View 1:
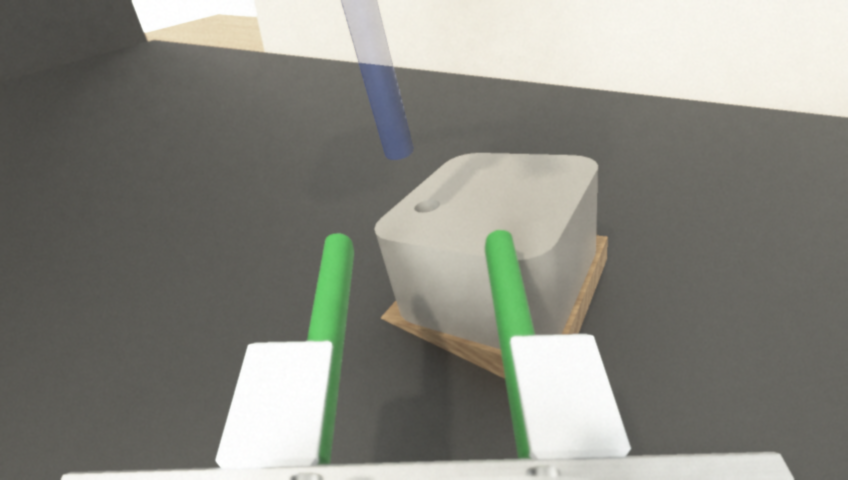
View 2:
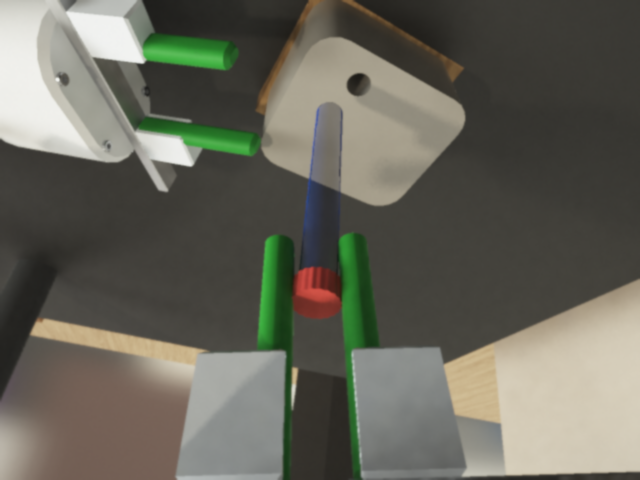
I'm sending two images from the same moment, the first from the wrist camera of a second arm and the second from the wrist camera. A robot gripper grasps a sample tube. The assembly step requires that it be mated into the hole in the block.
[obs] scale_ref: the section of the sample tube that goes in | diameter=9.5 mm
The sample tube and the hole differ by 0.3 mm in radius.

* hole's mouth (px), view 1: (427, 206)
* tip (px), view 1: (400, 154)
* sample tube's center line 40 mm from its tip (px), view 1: (364, 19)
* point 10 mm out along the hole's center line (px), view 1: (421, 182)
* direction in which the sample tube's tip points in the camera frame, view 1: [0.21, 0.81, 0.55]
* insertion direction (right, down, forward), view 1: [0.20, 0.84, 0.51]
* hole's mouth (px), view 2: (358, 84)
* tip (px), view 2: (329, 112)
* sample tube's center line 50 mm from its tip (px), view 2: (323, 206)
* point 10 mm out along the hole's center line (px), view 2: (360, 97)
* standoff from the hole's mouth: 26.3 mm
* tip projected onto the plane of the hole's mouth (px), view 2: (328, 77)
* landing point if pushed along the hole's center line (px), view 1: (416, 223)
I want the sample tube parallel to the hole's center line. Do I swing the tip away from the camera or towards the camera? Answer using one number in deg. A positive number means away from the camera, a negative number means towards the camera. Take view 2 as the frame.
-1.2
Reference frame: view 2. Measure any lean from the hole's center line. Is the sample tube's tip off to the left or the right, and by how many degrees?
The right, 2.8°
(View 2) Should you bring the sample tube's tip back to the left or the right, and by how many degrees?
The left, 2.8°
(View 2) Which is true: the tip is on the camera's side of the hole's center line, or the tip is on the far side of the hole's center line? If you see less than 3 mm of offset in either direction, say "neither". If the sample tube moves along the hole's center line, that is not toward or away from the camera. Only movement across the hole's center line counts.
camera's side
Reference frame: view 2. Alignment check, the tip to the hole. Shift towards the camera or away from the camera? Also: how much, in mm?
away, 4.6 mm
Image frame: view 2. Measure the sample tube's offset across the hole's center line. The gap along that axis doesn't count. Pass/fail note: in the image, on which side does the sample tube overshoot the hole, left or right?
Left
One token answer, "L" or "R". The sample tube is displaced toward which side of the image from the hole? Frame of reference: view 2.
L
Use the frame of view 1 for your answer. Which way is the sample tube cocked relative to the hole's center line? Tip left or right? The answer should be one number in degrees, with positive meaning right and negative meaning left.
1.4
